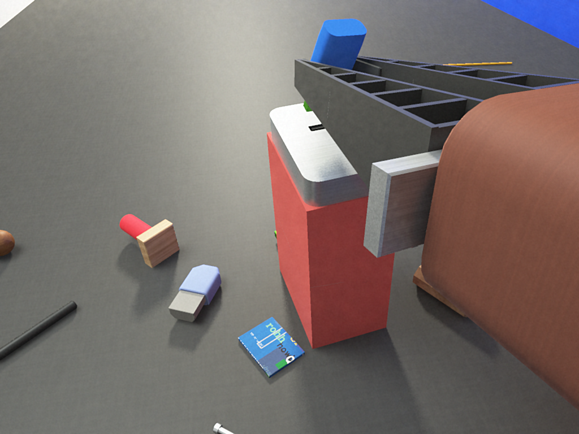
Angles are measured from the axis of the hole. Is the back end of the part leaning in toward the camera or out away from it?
toward
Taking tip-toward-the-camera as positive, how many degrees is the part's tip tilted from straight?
-13.9 degrees
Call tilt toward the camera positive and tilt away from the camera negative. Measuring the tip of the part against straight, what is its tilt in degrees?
-13.9°
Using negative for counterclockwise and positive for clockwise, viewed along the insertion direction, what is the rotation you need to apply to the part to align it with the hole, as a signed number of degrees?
+6.9°
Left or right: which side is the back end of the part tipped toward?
Right
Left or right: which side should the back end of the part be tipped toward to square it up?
Left
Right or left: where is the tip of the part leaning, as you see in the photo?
left
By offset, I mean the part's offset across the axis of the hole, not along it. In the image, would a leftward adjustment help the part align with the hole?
No
